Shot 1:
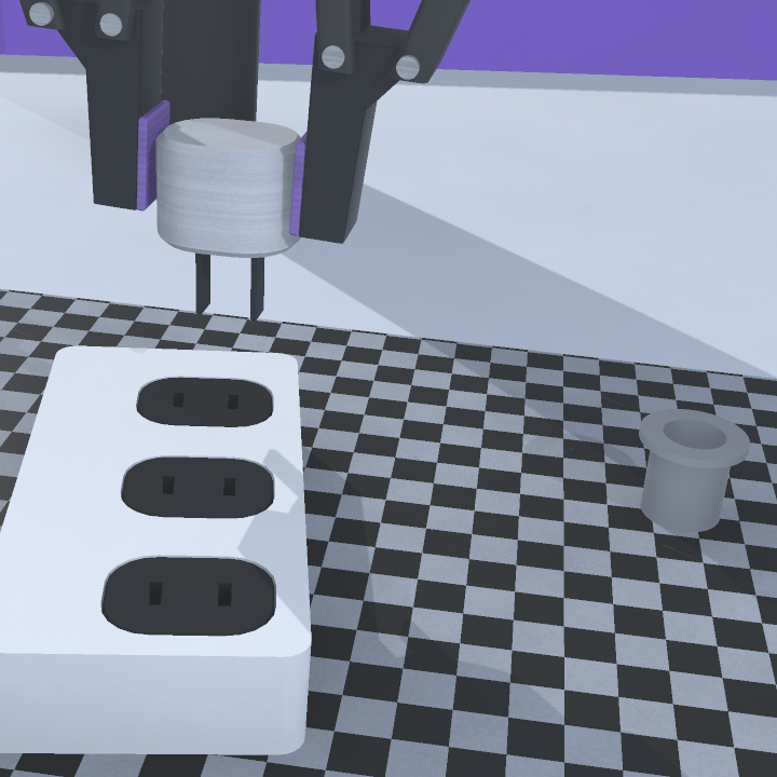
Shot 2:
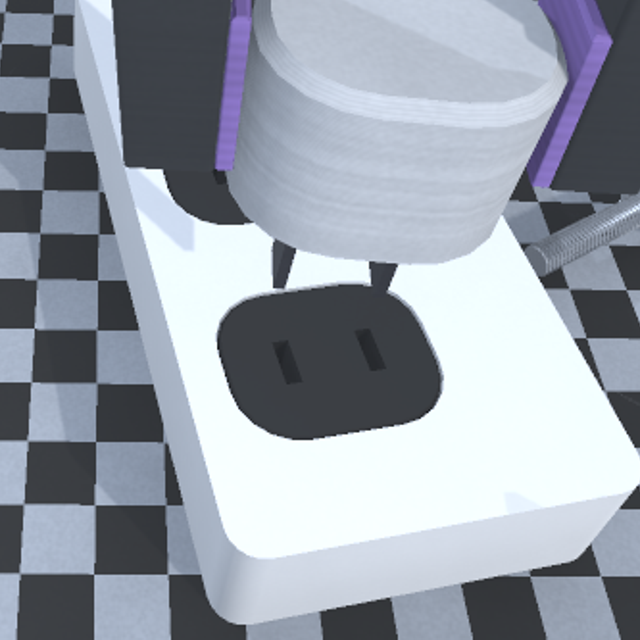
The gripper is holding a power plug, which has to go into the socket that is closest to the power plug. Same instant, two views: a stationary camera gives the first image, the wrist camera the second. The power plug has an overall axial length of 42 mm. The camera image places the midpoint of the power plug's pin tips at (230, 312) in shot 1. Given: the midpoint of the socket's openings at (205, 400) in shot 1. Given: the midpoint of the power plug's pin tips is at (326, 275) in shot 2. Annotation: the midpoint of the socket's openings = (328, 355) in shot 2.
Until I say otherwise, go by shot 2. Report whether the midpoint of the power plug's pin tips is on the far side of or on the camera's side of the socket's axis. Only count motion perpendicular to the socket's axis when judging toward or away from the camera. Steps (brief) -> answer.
Shot 2: bottom at (326, 275), socket at (328, 355)
Shot 1: bottom at (230, 312), socket at (205, 400)
Let g be the gap along the axis, d the offset away from shot 2's camera, and s the offset to the right in shot 2
s ≈ -3.4 mm
In shot 2 it looks 9.6 mm out along the axis: 0.59 g + 0.81 d + 0.01 s = 9.6
In shot 1 it looks 20.2 mm out along the axis: 0.89 g - 0.38 d + 0.25 s = 20.2
Solving: g = 21.9 mm, d = -4.1 mm
Answer: camera's side
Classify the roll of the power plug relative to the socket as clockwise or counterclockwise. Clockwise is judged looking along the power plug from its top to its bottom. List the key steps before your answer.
Across its bottom, its midline runs from (271, 270) to (381, 280)
Matched to the socket, that would run from (273, 281) to (378, 269)
So it's rolled about 15° clockwise
Answer: clockwise
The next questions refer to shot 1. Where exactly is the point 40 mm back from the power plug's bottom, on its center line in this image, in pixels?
(230, 141)
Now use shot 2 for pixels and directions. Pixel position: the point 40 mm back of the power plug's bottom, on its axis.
(408, 34)
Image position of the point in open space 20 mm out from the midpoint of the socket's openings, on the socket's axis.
(356, 269)
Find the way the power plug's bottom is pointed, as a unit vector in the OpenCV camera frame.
[-0.08, 0.67, 0.74]
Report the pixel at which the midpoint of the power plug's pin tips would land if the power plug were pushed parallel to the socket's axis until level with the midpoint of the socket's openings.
(299, 370)
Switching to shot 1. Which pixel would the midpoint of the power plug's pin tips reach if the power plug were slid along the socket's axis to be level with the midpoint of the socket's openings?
(227, 398)
